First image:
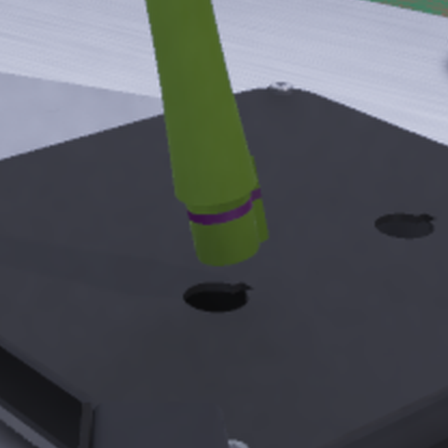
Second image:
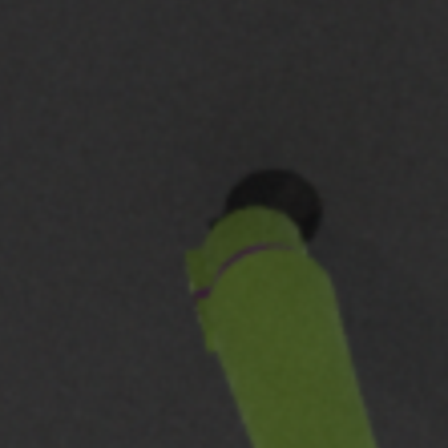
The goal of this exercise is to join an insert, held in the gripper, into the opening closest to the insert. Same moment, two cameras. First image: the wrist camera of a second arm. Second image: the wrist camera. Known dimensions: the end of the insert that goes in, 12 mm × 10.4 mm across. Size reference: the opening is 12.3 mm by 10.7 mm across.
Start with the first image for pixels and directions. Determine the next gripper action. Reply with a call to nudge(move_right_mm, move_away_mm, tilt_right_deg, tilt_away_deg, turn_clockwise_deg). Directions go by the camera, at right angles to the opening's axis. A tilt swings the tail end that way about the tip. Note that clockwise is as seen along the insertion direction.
nudge(-1.8, -1.2, 12, -1, -13)
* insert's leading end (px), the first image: (228, 251)
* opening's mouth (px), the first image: (215, 297)
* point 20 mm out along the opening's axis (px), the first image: (219, 182)
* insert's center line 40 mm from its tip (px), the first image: (179, 8)
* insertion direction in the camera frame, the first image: [-0.01, 0.86, 0.50]
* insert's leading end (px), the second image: (251, 248)
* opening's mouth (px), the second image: (273, 213)
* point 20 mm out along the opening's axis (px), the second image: (270, 303)
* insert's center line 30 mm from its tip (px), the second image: (309, 429)
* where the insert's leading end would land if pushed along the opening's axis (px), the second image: (253, 216)
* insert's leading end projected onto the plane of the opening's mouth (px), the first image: (227, 294)
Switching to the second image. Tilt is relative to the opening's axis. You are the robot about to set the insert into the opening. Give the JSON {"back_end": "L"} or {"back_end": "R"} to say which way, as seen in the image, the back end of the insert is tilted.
{"back_end": "R"}
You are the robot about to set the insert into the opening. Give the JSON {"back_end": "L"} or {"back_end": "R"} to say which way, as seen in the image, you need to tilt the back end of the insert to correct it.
{"back_end": "L"}
